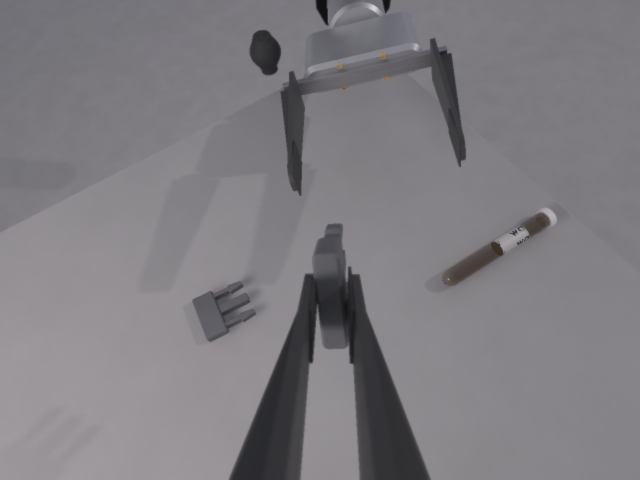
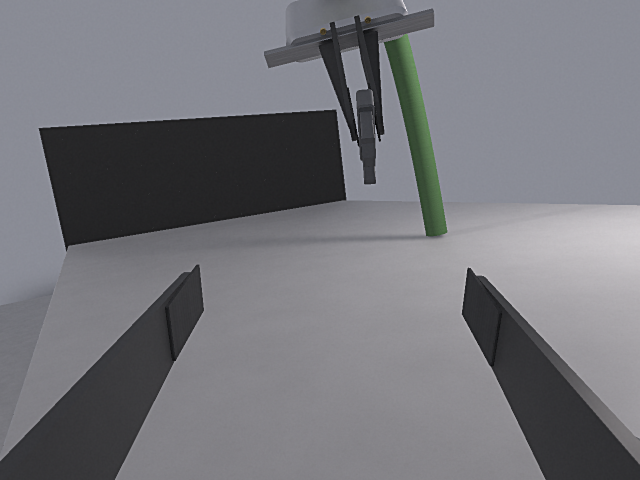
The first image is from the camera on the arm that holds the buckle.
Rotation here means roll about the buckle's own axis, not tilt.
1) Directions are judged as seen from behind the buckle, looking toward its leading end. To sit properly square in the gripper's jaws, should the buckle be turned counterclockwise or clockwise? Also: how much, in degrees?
6° clockwise
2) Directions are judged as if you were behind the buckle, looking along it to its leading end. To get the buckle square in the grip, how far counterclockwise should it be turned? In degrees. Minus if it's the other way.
-6
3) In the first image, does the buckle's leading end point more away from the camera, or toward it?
away
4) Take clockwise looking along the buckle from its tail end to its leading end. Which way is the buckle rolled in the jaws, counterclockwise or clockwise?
counterclockwise
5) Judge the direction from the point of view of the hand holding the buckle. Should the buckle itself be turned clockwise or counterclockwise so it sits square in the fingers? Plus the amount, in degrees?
6° clockwise
